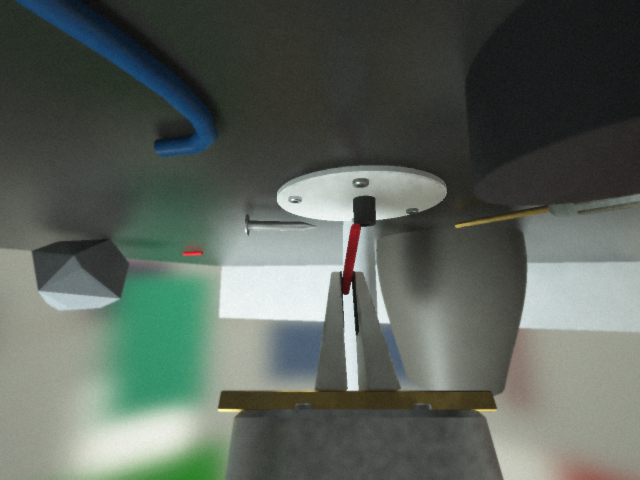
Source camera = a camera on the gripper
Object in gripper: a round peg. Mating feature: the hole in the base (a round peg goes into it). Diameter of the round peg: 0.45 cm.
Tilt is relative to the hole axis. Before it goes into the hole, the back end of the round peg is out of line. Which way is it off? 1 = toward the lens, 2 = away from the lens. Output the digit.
2
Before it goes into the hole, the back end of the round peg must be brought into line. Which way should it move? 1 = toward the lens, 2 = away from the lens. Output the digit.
1
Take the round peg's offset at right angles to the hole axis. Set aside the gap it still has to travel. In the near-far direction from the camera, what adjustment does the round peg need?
Move it farther from the camera.
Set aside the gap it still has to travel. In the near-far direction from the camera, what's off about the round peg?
It's too near the camera.
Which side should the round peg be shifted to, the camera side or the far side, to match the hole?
The far side, 5.5 mm.
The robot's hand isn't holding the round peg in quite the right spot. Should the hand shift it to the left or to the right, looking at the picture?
It should shift it to the right.
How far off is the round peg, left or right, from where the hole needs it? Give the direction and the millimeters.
3.5 mm left
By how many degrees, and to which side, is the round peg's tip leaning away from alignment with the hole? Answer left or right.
11 degrees, right
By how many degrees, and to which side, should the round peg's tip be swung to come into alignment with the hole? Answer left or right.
11 degrees, left
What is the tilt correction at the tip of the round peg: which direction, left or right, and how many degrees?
Left, 11°
